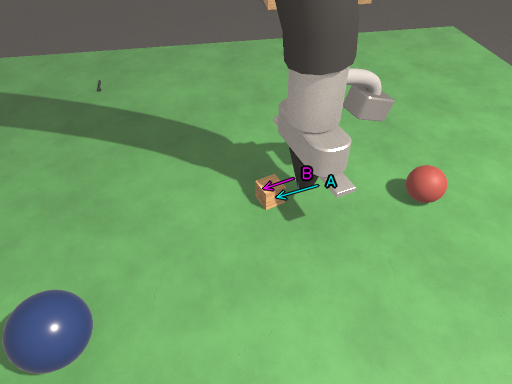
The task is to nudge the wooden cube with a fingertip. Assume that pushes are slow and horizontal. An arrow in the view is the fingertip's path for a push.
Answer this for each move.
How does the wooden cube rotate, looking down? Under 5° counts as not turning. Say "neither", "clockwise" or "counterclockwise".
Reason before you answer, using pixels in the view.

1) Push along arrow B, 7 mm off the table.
Center of mass: [270, 191]
Path: [293, 178] to [263, 188]
Looking along the push, its line passes 12 mm right of the center of mass.
Pushing on the right turns it counterclockwise.
Answer: counterclockwise
